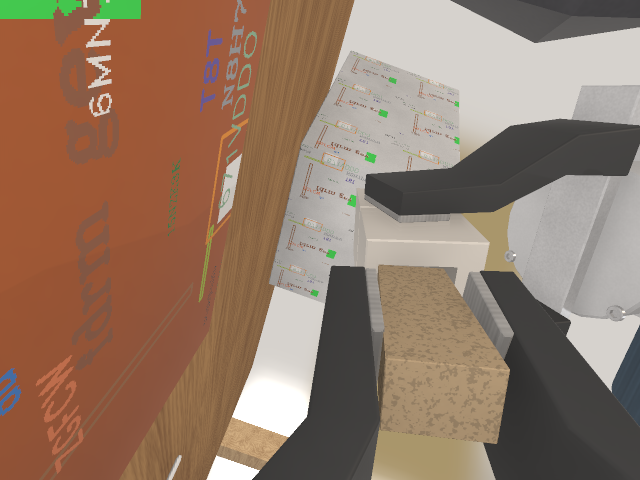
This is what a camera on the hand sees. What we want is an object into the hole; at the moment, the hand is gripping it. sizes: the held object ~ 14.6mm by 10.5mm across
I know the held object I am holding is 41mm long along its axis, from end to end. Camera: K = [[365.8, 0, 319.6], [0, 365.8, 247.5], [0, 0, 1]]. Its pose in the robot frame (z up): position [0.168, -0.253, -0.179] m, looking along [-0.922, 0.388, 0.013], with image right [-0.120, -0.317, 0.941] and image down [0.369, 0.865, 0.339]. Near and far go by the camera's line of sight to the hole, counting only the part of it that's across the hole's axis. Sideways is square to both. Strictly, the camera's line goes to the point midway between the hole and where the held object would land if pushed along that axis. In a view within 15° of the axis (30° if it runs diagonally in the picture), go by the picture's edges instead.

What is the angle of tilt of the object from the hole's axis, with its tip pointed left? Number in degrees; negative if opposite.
-1
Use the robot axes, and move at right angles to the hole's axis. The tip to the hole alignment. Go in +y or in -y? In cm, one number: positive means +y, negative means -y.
0.01
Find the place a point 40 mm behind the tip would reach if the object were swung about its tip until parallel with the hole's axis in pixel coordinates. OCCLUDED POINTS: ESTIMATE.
(462, 438)
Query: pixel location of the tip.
(408, 287)
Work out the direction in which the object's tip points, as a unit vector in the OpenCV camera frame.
[0.13, -0.24, 0.96]
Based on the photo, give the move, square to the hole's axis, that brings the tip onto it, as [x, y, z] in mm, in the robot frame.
[-0.3, 0.1, 4.0]
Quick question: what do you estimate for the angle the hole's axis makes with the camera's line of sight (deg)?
32°
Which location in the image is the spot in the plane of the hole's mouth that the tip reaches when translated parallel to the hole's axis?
(406, 281)
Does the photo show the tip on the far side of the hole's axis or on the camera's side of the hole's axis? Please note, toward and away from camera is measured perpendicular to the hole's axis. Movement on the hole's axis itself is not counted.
Camera's side
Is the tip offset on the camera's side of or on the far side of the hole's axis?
Camera's side
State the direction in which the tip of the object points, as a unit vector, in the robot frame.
[-0.99, 0.13, 0.06]
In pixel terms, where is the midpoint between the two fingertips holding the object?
(413, 317)
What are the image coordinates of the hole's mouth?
(421, 287)
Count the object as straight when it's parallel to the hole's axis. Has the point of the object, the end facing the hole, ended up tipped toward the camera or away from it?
Away from it
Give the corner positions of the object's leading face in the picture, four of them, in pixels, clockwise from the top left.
(378, 264), (443, 268), (438, 311), (375, 306)
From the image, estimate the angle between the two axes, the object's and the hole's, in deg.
11°
